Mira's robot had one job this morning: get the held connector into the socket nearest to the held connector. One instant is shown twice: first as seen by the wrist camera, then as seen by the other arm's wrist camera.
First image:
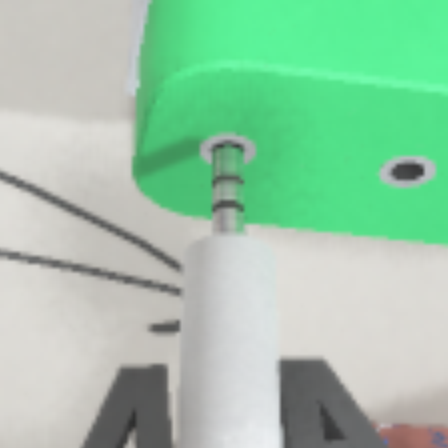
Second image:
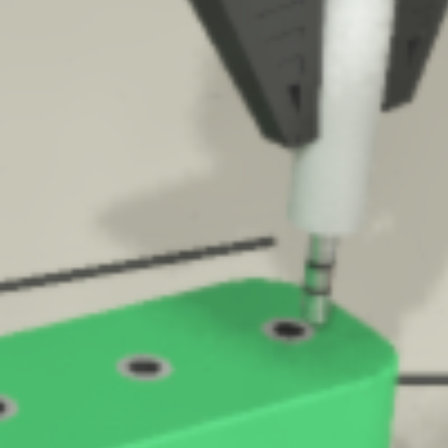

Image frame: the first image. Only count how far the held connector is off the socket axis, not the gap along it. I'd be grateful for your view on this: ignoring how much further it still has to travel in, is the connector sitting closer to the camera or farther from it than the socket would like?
closer
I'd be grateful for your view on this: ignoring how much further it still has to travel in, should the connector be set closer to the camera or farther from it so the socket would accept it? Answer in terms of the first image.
farther
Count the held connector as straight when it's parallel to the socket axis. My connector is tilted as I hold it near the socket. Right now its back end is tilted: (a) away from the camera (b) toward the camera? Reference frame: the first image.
b
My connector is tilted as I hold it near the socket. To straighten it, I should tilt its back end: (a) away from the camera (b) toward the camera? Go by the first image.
a
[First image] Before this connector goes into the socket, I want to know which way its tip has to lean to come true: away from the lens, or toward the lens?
Toward the lens
